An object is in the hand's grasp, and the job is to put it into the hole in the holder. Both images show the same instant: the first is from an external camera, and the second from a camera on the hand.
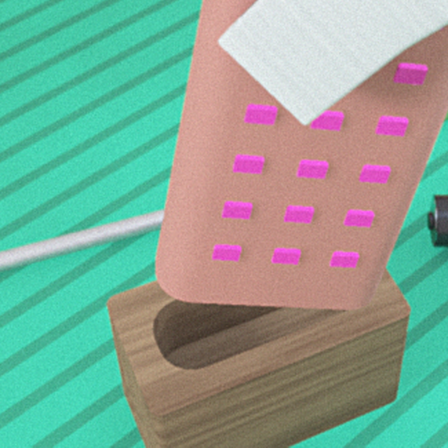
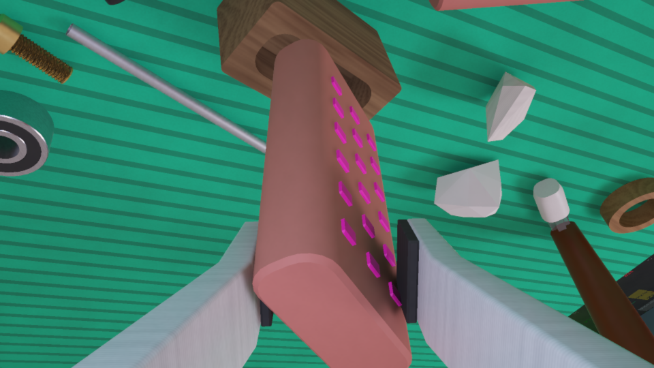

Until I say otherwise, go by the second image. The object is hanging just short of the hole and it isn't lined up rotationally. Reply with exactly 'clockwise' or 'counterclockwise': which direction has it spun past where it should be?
clockwise

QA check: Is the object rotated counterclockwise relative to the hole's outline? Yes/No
No

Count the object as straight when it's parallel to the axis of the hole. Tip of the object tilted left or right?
Right

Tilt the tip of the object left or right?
Left

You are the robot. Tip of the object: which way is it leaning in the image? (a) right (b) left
a

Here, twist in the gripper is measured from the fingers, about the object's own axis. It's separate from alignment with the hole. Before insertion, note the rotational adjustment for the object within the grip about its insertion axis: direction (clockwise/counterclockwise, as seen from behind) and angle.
Clockwise, 29°

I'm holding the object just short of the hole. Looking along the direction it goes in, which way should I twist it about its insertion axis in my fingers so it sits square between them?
Clockwise

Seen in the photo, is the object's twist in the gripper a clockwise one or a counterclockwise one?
It's a counterclockwise twist.

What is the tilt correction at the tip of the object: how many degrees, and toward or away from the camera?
10° toward the camera

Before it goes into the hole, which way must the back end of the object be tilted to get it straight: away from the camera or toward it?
The back end must be tilted 10° away from the camera.

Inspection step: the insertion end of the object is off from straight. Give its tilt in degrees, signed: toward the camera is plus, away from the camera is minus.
-10°

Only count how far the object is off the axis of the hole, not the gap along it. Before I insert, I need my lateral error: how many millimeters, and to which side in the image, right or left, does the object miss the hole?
1.6 mm, right

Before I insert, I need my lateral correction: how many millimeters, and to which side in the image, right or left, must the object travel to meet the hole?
1.6 mm, left

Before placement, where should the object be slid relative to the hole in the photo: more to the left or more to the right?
It should be slid more to the left.

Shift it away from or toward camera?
Away
